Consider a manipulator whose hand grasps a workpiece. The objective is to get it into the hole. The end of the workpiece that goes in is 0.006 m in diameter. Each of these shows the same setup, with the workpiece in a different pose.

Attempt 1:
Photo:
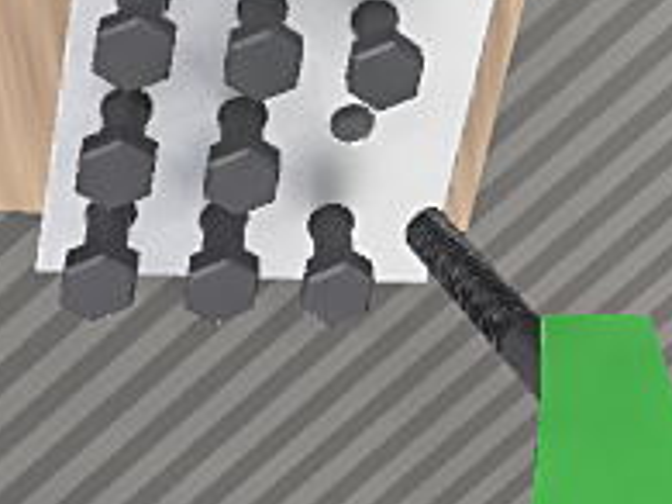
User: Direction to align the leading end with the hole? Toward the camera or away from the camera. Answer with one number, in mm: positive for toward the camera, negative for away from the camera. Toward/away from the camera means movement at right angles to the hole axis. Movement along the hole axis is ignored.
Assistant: -1.4
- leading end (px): (423, 227)
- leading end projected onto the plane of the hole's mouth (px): (397, 106)

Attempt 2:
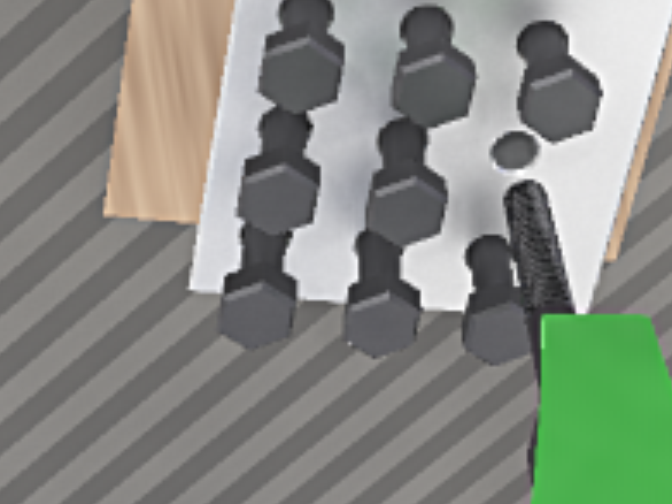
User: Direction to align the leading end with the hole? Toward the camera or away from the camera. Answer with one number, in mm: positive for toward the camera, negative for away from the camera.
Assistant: 0.0
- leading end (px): (524, 197)
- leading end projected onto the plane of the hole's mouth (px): (515, 152)

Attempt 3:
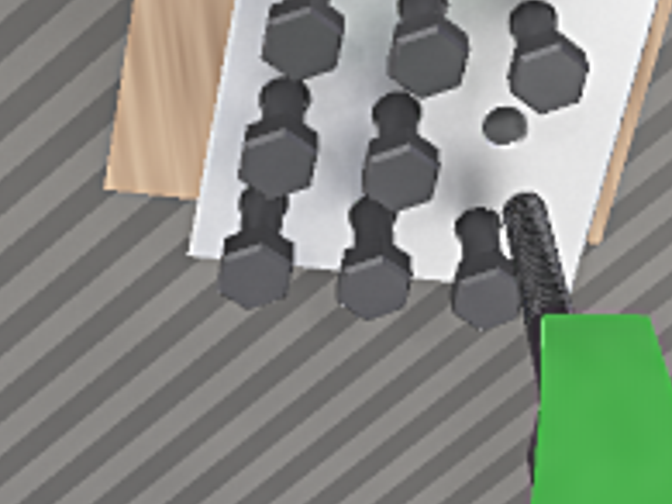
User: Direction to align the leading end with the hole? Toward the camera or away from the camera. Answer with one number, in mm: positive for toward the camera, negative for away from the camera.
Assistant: 1.5
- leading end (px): (523, 209)
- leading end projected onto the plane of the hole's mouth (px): (507, 135)

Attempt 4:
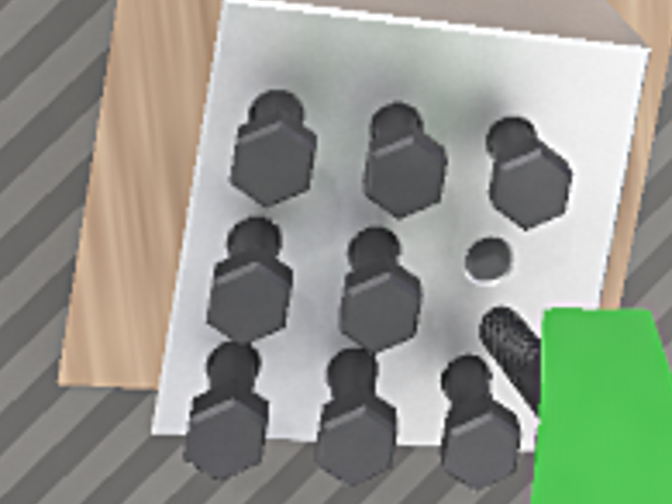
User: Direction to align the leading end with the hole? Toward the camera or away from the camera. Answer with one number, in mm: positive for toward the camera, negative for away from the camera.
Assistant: 5.7
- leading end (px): (500, 328)
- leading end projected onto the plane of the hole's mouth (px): (491, 300)

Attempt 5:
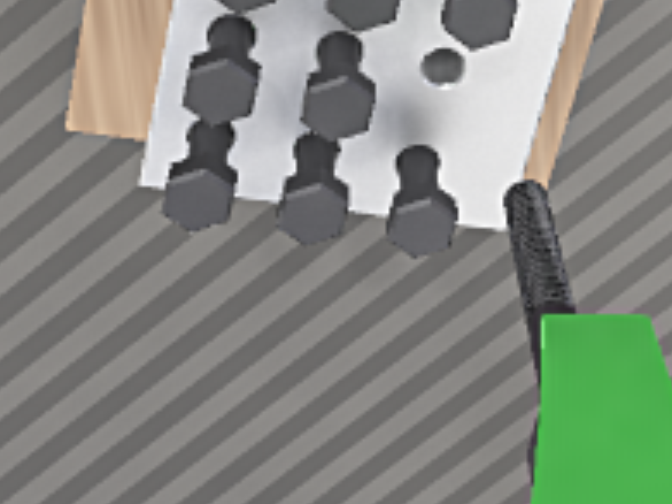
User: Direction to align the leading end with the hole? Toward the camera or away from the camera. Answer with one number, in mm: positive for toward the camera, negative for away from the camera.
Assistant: 4.4
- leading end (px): (524, 197)
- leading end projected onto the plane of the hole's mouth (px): (499, 82)

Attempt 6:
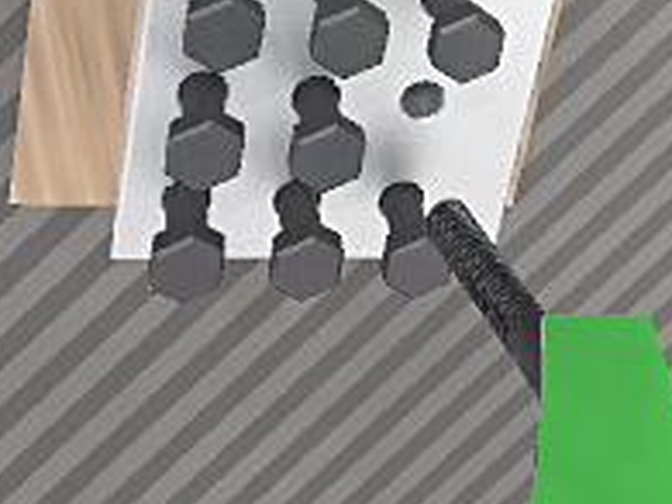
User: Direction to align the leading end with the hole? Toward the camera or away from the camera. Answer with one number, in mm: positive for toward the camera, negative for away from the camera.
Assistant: -0.6
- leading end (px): (444, 216)
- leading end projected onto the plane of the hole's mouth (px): (407, 104)

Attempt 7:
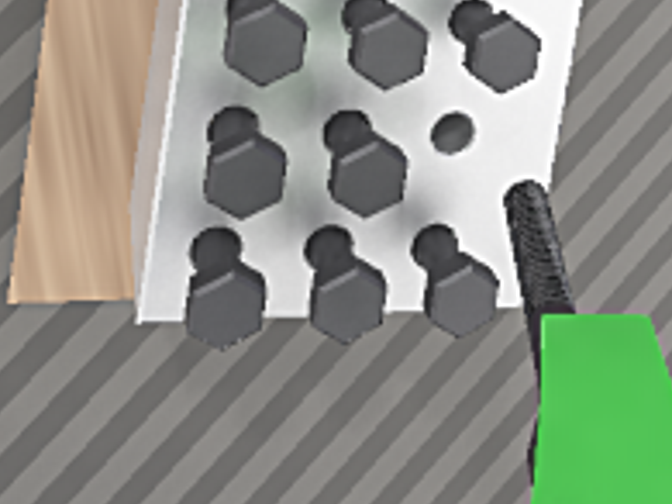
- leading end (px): (524, 197)
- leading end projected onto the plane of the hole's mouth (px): (475, 132)

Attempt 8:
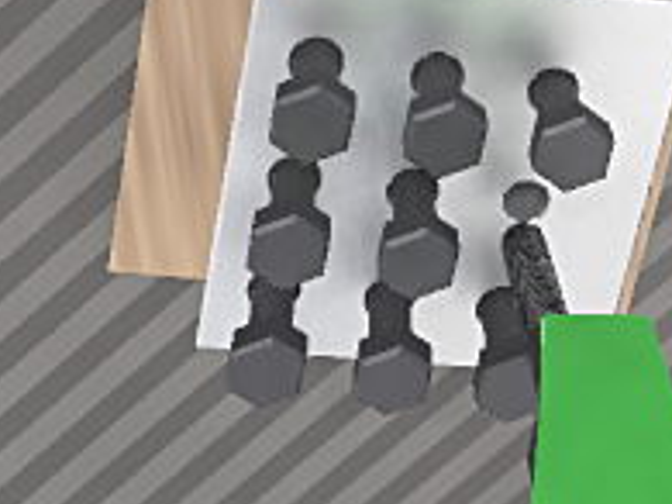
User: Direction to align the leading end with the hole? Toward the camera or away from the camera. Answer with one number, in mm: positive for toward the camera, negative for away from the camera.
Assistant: 0.8
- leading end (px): (522, 240)
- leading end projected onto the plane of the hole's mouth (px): (515, 210)
